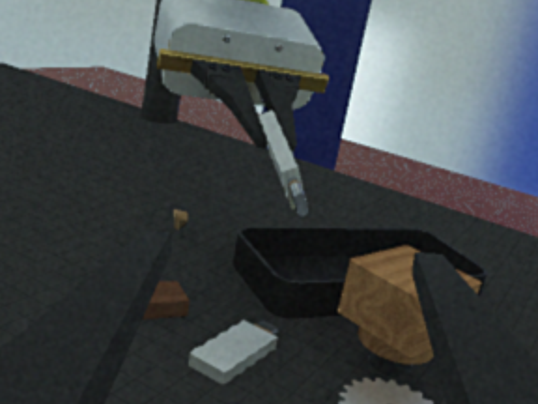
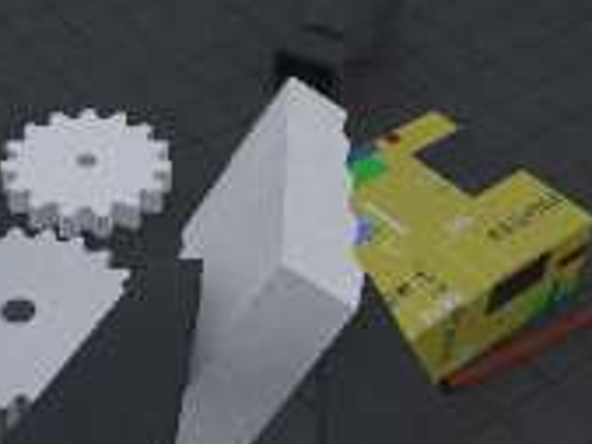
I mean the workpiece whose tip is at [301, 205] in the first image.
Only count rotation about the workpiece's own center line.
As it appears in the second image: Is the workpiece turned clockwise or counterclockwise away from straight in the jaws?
clockwise
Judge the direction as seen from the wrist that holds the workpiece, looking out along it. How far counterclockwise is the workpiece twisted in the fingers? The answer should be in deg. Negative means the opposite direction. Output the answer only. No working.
-29
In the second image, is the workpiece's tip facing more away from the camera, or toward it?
away
